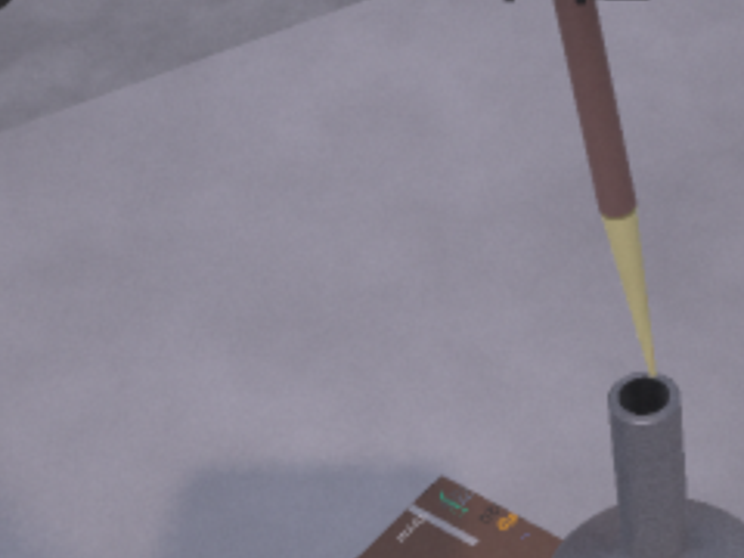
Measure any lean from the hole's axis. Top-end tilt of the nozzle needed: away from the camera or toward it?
The top end needs tilting 2° toward the camera.
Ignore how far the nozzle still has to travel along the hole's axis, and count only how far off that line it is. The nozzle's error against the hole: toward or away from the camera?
Toward
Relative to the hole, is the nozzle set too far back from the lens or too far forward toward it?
Too far forward toward the lens, 3.8 mm.
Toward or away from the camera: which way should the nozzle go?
Away from the camera
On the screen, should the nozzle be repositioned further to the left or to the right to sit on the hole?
It should be repositioned further to the left.
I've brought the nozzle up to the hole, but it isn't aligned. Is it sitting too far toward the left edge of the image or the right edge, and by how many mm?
The right edge, 1.9 mm
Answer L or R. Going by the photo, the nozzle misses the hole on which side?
R
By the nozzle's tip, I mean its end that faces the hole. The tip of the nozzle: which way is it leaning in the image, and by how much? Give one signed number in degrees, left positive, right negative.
-5°
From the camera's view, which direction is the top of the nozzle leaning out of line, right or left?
Left
